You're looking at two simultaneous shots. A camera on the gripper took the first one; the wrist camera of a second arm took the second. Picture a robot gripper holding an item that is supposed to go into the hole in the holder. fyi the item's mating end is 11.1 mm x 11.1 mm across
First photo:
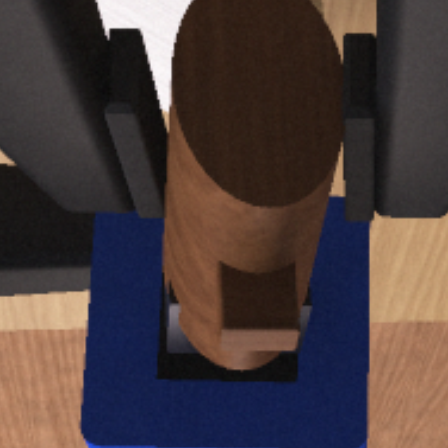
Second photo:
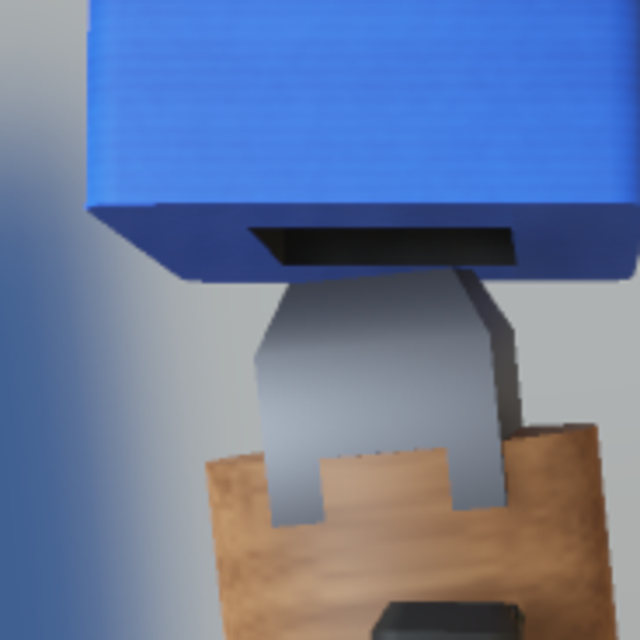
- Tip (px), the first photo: (228, 313)
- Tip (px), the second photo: (383, 276)
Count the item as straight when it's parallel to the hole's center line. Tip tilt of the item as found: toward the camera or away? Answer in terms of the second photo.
As found, the tip is tilted 7° toward the camera.
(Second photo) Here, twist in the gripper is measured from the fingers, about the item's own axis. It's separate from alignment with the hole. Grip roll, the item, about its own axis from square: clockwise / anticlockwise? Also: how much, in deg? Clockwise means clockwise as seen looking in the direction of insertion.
Anticlockwise, 5 degrees
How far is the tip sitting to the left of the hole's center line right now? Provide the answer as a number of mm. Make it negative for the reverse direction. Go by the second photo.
0.3
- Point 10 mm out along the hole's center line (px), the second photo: (390, 451)
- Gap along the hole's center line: 1.4 mm
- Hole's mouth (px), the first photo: (229, 317)
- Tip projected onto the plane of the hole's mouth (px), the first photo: (229, 320)
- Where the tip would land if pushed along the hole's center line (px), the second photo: (383, 247)
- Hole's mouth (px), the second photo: (390, 247)
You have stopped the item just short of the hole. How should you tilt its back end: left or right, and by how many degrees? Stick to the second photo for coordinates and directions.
Left, 6°
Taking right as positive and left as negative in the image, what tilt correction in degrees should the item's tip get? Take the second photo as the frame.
6°
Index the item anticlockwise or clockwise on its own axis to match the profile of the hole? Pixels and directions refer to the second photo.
Clockwise
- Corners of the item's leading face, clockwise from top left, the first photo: (181, 274), (270, 275), (276, 353), (184, 353)
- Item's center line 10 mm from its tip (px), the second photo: (404, 479)
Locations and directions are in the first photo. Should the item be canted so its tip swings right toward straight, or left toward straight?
Right
